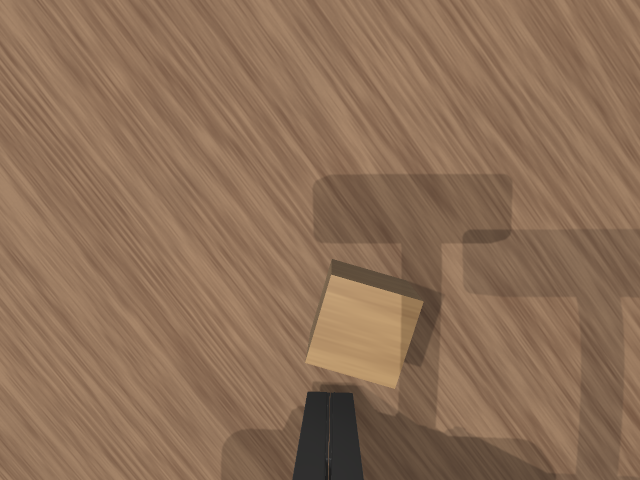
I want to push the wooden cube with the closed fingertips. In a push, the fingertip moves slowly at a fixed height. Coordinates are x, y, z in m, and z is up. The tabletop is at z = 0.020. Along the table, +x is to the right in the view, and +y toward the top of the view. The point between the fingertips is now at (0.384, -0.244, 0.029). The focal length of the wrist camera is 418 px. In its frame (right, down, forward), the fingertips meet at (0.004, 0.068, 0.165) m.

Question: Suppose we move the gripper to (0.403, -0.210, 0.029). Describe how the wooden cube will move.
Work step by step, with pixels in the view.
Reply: The push goes from (329, 411) to (378, 330).
In the view, it goes mostly up.
The center of mass is at (360, 318). Projected to the push's height, it's at (359, 312).
The push's line passes right of the center of mass.
Pushing up, right of the center of mass, turns it counterclockwise.
Answer: It slides, and turns counterclockwise by about 20° (seen from above).
